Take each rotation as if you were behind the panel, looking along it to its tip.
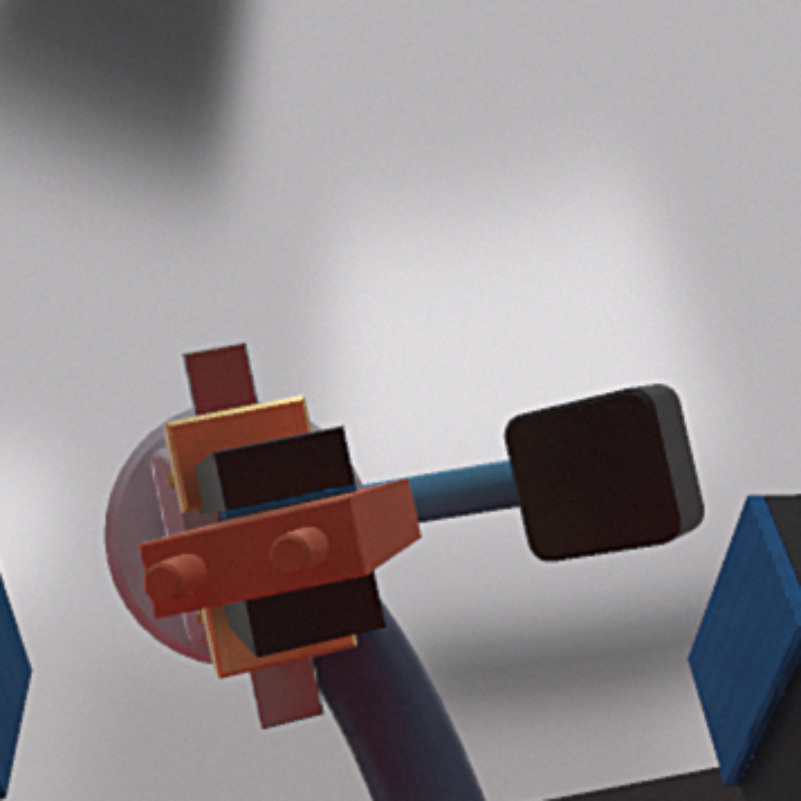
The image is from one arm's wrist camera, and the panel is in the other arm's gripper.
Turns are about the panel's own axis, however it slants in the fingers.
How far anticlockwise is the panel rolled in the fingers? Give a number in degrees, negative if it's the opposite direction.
-1.2
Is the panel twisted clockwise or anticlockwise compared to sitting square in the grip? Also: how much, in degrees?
1.2° clockwise
